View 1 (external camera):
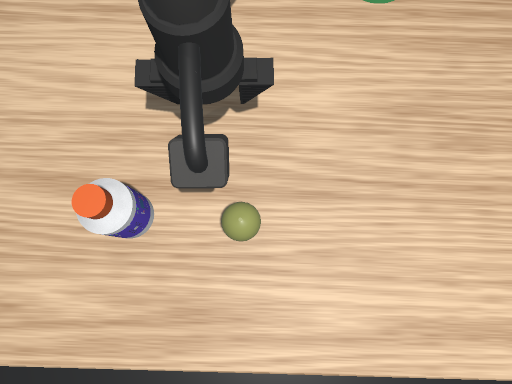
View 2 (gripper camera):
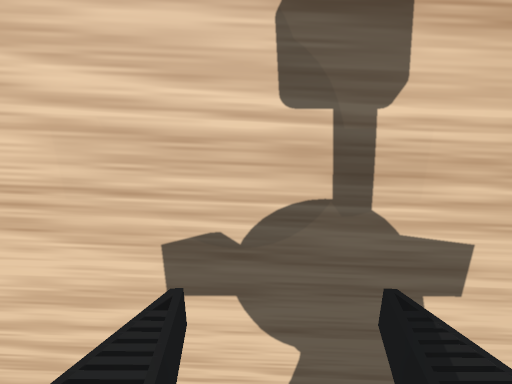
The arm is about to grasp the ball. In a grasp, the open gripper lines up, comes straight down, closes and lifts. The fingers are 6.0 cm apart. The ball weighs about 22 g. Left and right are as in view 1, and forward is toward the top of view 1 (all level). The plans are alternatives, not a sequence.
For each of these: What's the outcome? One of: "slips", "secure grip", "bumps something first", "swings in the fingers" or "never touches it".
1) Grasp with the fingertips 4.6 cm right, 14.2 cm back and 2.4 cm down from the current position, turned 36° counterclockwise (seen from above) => slips
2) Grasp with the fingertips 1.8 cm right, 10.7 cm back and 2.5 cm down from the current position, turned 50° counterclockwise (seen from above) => slips
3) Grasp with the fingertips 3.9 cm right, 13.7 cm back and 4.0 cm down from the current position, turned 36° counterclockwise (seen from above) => secure grip
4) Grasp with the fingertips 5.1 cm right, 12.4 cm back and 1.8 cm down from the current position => bumps something first
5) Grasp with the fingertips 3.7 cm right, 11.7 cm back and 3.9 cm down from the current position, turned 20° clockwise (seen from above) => secure grip
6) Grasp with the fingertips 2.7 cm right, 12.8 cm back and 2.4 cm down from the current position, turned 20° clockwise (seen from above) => secure grip
